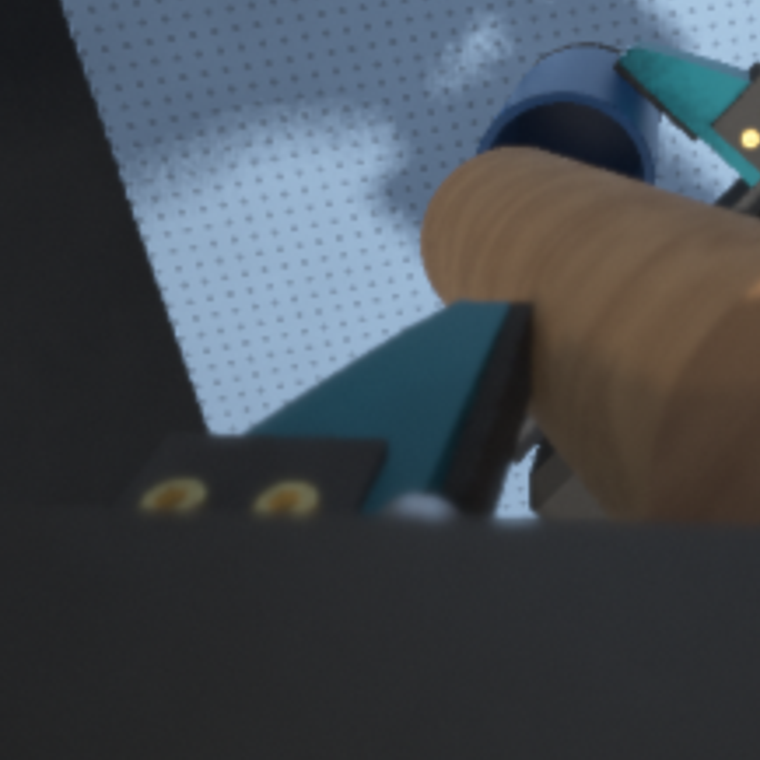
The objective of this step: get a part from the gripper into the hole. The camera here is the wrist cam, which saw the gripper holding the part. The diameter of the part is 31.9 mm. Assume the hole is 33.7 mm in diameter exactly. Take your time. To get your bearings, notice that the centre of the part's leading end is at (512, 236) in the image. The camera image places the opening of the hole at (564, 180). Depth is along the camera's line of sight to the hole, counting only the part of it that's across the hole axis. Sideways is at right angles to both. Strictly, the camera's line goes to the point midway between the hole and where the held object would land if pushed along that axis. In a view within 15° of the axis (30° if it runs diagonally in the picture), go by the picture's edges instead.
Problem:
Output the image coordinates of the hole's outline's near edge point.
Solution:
(593, 107)

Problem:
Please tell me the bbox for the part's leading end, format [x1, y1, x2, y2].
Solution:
[420, 146, 598, 326]

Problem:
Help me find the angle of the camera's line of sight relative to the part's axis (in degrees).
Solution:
16 deg

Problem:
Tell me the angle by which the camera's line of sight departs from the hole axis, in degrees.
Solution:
19 deg

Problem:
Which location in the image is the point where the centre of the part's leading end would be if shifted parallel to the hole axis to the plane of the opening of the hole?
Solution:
(537, 179)

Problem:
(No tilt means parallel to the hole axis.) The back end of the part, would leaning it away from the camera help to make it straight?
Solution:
Yes

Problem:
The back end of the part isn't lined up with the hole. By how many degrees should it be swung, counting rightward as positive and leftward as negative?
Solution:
-16°

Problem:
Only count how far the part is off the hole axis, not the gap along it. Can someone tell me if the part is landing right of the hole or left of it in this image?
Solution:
It's landing left of it.

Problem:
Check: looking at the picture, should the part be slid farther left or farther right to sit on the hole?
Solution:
Farther right
